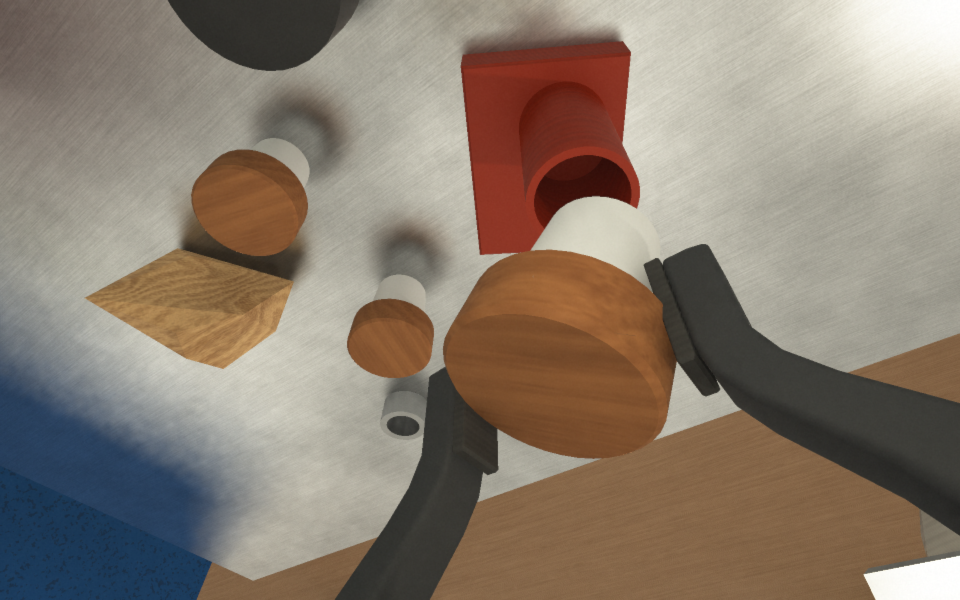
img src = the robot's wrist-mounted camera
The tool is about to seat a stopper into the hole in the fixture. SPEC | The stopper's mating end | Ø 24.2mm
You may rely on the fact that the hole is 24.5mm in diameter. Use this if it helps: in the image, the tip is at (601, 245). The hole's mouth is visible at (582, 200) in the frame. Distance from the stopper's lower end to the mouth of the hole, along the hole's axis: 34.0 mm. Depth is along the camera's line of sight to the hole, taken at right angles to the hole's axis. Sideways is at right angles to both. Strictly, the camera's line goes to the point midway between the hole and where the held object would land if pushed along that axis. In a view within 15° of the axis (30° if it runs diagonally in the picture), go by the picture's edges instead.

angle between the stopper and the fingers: 22°

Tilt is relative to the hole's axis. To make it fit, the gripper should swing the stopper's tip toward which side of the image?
Left

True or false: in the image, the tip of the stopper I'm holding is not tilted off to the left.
True

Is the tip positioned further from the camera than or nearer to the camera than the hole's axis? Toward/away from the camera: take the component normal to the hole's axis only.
nearer
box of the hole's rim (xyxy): [534, 155, 631, 241]
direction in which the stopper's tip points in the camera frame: [0.38, -0.66, 0.65]
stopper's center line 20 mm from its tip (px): (574, 316)
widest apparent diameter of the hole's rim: 99 px
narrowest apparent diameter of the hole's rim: 84 px
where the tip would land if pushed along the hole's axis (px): (579, 167)
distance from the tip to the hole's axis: 9.1 mm
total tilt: 22°
